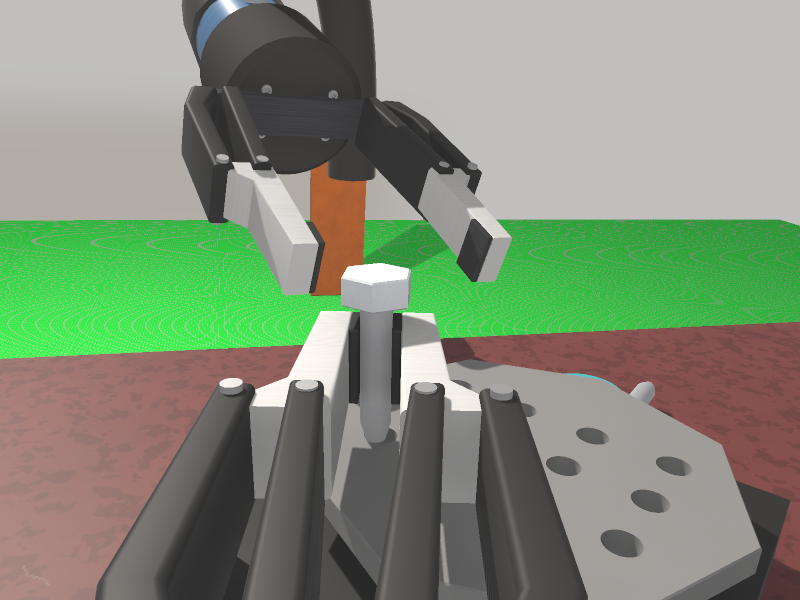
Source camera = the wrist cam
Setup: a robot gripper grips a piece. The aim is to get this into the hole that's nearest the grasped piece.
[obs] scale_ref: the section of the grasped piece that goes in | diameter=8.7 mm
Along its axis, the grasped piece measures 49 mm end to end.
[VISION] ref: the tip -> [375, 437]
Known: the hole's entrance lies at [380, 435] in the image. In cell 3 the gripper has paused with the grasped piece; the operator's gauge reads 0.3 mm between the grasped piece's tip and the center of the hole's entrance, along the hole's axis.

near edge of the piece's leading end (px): [375, 442]
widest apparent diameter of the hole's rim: 33 px
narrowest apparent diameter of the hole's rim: 17 px
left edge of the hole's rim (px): [364, 434]
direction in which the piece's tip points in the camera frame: [-0.02, 0.95, 0.32]
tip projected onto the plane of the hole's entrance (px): [375, 438]
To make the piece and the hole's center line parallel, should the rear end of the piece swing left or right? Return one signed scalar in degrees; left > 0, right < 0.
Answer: -2
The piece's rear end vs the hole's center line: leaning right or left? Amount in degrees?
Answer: left, 2°
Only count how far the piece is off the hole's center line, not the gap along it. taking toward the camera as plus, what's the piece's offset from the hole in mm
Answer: +2.0 mm
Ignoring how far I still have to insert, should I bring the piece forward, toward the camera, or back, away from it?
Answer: I should bring it back.
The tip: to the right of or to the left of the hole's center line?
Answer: left
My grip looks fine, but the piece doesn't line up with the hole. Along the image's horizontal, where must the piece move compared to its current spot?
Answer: To the right of it.
